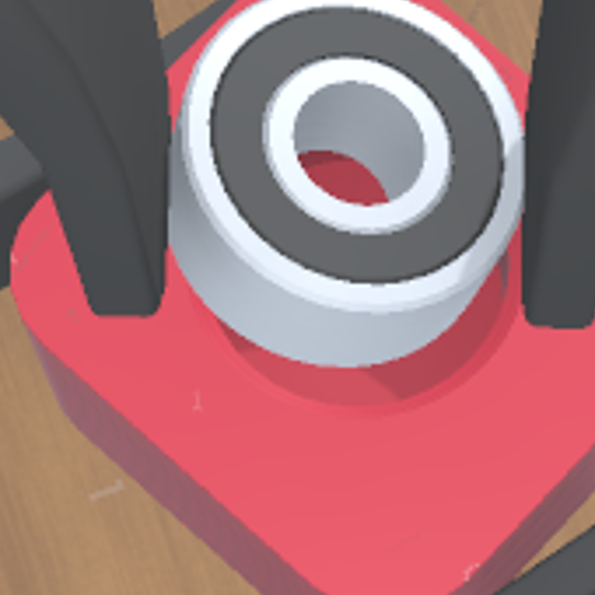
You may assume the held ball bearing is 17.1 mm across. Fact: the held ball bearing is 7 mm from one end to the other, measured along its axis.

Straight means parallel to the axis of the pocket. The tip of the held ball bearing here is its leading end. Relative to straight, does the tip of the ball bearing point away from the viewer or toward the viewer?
toward
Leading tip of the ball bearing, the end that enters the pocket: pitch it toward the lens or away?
Away
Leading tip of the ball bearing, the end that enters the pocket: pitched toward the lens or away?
Toward the lens
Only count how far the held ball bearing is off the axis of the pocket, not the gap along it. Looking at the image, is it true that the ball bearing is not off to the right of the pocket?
Yes
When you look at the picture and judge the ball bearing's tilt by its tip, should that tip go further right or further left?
The tip should go further right.
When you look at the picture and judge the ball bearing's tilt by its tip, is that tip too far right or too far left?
The tip is too far left.
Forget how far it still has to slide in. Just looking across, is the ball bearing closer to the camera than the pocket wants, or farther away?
closer
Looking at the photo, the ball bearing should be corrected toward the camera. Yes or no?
No
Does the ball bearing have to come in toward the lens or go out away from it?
out
